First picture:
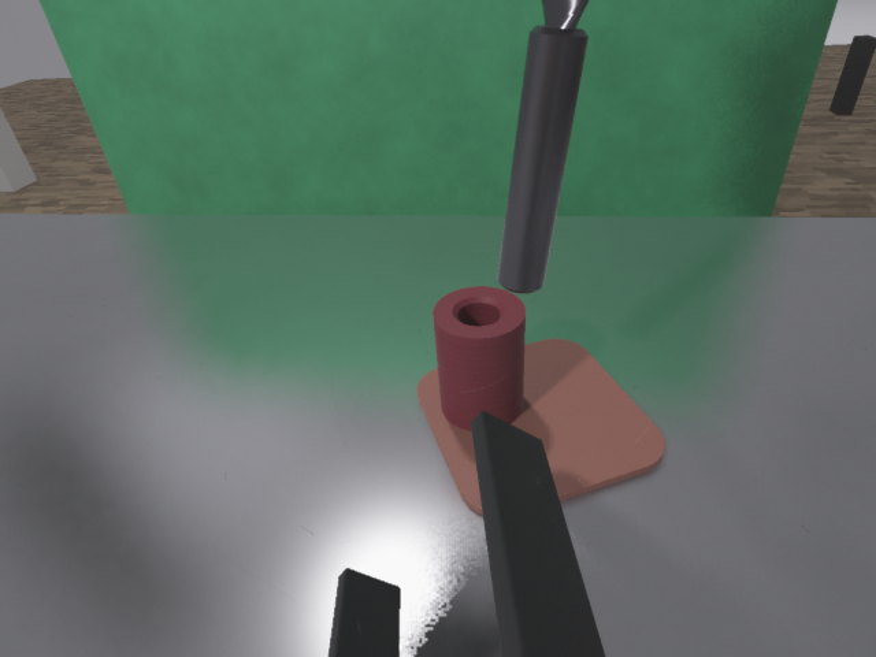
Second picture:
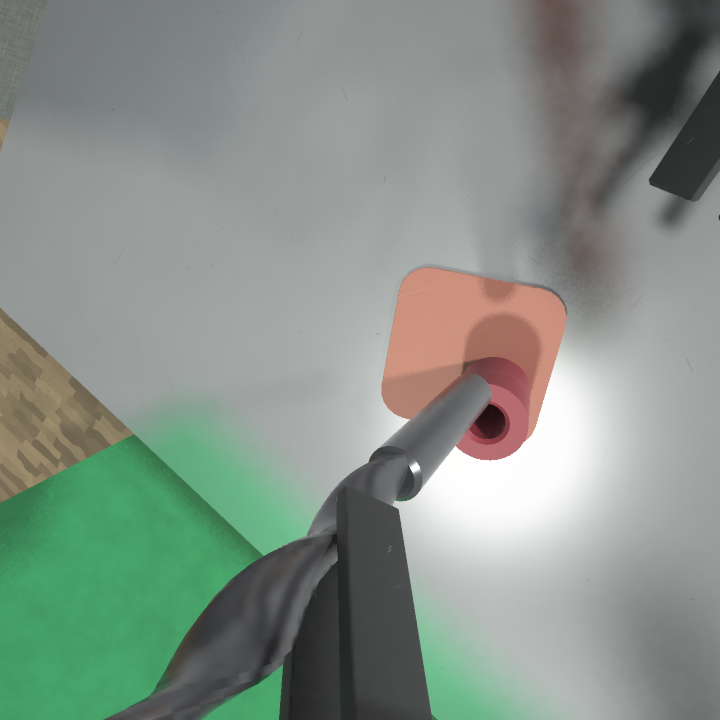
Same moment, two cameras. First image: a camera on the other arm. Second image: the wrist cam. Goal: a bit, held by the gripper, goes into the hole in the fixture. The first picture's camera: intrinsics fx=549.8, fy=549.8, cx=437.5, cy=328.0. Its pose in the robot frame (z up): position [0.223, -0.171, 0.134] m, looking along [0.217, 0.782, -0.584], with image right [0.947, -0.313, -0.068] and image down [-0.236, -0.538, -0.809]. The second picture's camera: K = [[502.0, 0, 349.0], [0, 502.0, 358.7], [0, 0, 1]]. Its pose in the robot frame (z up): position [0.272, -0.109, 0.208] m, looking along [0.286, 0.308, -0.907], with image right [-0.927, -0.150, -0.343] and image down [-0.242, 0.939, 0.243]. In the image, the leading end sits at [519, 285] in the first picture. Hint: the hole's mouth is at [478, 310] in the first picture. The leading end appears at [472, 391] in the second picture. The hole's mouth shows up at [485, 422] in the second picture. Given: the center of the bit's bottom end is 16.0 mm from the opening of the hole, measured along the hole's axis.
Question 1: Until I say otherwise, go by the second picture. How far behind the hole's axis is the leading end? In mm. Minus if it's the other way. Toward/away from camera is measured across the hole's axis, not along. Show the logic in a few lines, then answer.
The second picture: leading end at [472, 391], hole at [485, 422]
The first picture: leading end at [519, 285], hole at [478, 310]
Let g be the gap along the axis, d the offset away from the second picture's camera, and s the offset to the right in the second picture
s ≈ -7.0 mm
In the second picture it looks -8.1 mm out along the axis: 0.37 g + 0.93 d + 0.05 s = -8.1
In the first picture it looks 6.5 mm out along the axis: 0.83 g + 0.54 d - 0.17 s = 6.5
Solving: g = 15.9 mm, d = -14.7 mm
Answer: -14.7
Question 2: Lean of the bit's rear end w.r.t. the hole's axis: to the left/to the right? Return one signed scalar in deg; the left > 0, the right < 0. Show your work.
Leading end at [472, 391]
50 mm back along its center line: [410, 456]
If it were straight, that would be at [444, 460]
The difference has a component of 33.4 px to the left
At about 4.62 px/mm, that's 33.4 / 4.62 = 7.2 mm
Its rear end leans asin(7.2 / 50) = 8° that way, so its leading end points to the right
Answer: 8
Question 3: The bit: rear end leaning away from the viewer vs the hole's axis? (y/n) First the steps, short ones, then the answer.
Leading end at [472, 391]
50 mm back along its center line: [410, 456]
If it were straight, that would be at [444, 460]
The difference has a component of 8.8 px away from the viewer
At about 4.05 px/mm, that's 8.8 / 4.05 = 2.2 mm
Its rear end leans asin(2.2 / 50) = 3° that way, so its leading end points toward the viewer
Answer: Yes
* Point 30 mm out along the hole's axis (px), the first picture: [476, 218]
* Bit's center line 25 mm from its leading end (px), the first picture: [534, 192]
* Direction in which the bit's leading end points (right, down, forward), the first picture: [-0.06, 0.85, 0.52]
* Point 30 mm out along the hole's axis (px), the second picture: [475, 460]
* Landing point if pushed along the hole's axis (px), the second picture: [477, 377]
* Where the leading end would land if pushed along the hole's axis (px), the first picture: [518, 333]
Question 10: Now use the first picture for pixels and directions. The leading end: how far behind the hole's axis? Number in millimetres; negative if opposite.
-11.6
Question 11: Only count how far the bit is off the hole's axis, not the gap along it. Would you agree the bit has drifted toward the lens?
Yes
